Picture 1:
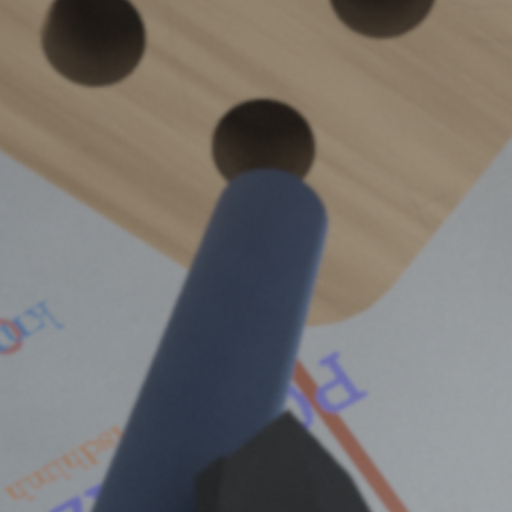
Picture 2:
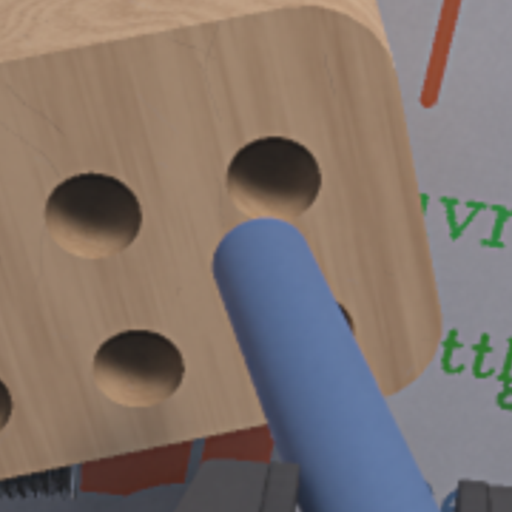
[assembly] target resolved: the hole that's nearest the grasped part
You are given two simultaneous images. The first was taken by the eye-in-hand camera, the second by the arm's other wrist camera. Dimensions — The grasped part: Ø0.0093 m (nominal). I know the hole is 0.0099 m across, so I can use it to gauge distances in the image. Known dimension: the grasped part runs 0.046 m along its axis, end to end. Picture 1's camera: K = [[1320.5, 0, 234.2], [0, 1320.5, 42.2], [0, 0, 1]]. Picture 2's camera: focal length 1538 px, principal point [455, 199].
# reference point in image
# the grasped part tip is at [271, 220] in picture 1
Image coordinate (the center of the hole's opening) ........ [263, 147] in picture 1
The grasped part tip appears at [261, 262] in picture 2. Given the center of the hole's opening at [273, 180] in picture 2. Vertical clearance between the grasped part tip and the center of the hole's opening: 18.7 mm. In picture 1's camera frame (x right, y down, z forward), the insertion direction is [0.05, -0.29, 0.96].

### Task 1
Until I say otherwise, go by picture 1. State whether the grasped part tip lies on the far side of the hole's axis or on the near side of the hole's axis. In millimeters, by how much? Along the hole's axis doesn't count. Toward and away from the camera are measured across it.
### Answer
1 mm to the near side
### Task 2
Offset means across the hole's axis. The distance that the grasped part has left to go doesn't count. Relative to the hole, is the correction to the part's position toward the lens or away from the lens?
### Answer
Away from the lens
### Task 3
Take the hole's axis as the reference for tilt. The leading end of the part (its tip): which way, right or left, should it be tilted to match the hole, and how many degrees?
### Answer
Left, 7°
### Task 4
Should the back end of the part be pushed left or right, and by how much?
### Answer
Right, 7°
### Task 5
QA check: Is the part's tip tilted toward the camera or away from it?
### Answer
The tip is tilted 7° toward the camera.
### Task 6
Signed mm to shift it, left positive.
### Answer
1 mm
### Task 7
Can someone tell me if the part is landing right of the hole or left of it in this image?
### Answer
It's landing right of it.
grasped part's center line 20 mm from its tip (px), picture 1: [221, 373]
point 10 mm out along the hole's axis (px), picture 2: [276, 222]
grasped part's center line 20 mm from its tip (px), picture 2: [309, 374]
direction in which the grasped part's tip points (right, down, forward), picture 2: [-0.31, -0.43, 0.85]
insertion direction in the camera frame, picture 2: [-0.13, -0.43, 0.89]
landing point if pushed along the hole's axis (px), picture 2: [257, 179]
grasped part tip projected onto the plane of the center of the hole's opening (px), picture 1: [277, 137]
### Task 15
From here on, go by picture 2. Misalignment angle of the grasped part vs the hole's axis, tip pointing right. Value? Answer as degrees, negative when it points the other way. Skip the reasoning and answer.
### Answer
-10
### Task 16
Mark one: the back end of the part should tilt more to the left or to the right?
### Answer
left
